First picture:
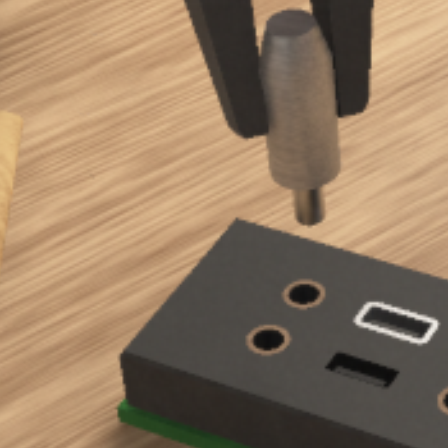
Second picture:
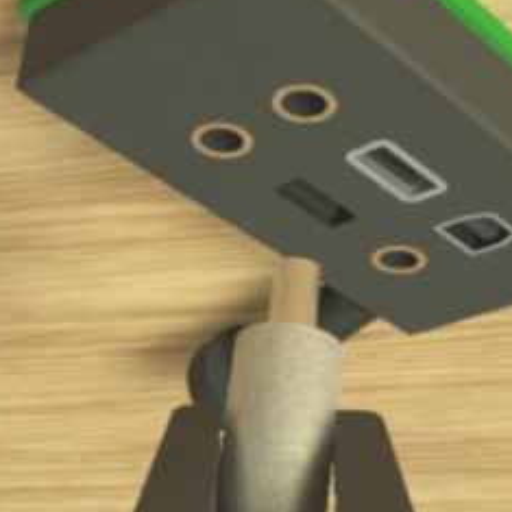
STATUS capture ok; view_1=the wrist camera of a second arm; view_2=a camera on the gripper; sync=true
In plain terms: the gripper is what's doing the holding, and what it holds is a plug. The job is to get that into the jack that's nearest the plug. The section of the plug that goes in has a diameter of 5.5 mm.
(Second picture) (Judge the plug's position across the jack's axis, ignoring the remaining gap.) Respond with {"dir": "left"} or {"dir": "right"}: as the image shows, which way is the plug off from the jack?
{"dir": "right"}
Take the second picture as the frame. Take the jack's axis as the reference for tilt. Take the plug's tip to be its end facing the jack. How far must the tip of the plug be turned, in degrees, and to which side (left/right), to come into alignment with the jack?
2 degrees, left
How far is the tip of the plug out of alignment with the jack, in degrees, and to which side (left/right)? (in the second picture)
2 degrees, right
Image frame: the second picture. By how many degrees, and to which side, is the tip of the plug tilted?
2° to the right
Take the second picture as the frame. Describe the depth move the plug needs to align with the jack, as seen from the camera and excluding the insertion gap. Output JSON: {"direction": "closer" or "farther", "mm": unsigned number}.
{"direction": "closer", "mm": 4}
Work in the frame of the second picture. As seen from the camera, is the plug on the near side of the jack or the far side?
far
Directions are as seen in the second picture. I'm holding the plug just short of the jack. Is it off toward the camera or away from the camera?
It's off away from the camera.
